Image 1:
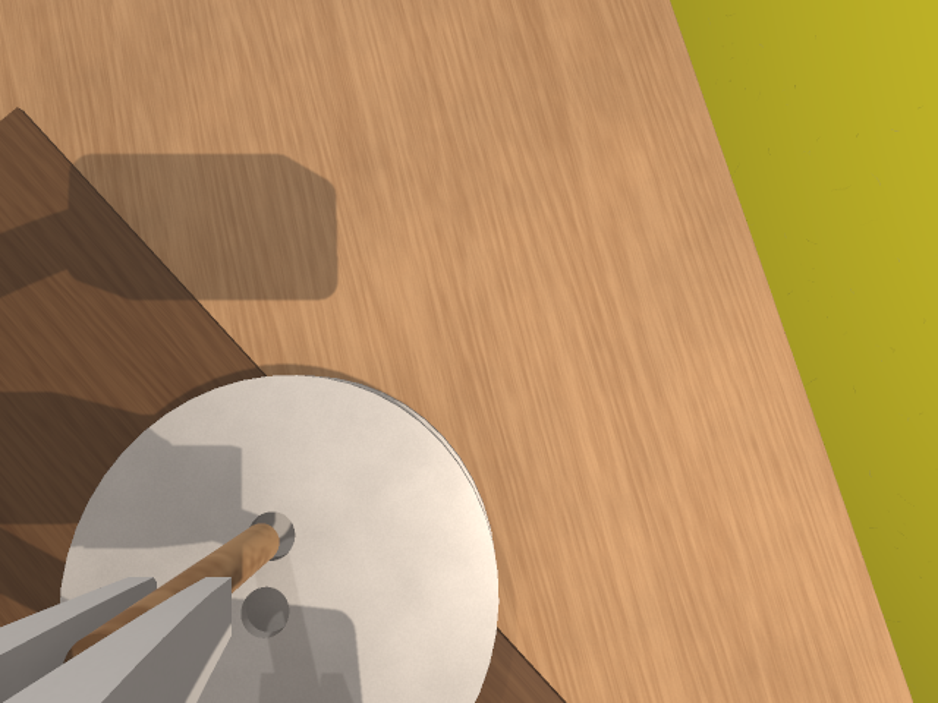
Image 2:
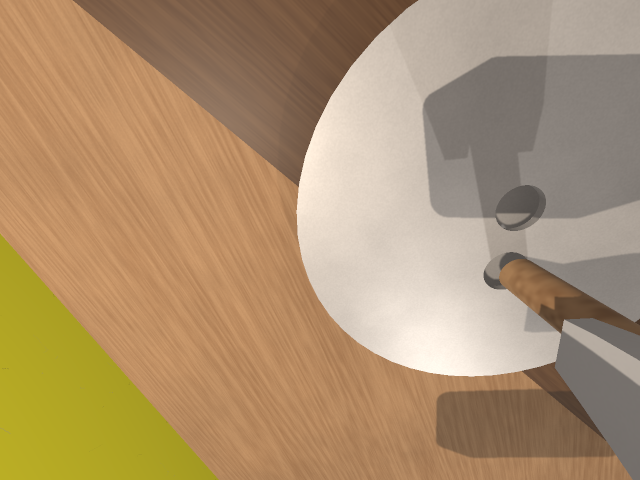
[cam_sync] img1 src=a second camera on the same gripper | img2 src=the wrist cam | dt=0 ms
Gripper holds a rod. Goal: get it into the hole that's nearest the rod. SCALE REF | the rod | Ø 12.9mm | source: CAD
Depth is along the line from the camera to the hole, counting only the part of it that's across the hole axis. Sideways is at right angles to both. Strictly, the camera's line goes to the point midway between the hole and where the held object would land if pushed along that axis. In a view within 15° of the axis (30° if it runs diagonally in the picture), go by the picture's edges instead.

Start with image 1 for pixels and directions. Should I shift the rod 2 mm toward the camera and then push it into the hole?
Yes. It's already straight, so go ahead.

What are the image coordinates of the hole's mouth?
[271, 536]

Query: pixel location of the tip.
[260, 542]

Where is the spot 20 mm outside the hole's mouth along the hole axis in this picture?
[233, 565]

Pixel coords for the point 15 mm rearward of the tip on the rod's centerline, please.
[230, 565]

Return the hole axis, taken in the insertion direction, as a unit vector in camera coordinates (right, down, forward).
[0.00, 0.09, 1.00]

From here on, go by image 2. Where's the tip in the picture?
[517, 274]

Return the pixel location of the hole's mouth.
[505, 271]

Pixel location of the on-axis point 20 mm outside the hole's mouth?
[548, 302]

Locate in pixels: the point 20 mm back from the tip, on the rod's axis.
[564, 307]

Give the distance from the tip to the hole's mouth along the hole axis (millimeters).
4 mm

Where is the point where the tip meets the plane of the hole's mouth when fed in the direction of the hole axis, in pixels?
[510, 269]

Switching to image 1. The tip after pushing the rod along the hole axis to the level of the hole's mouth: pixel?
[266, 538]

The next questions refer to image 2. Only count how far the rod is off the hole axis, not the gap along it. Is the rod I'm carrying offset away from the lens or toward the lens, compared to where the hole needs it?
It's offset away from the lens.
